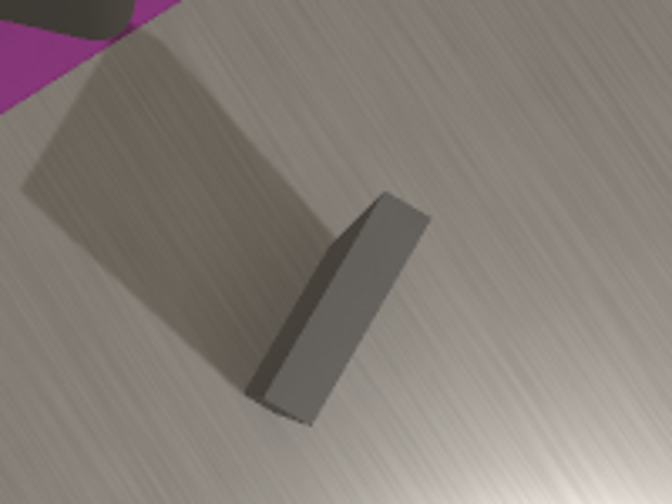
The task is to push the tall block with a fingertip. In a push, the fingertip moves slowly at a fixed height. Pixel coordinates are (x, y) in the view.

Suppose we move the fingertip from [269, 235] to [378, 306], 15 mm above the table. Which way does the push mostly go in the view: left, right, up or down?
right

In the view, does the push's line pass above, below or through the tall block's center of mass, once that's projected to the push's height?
Above it

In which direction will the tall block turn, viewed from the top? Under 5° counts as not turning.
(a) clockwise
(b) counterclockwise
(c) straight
a
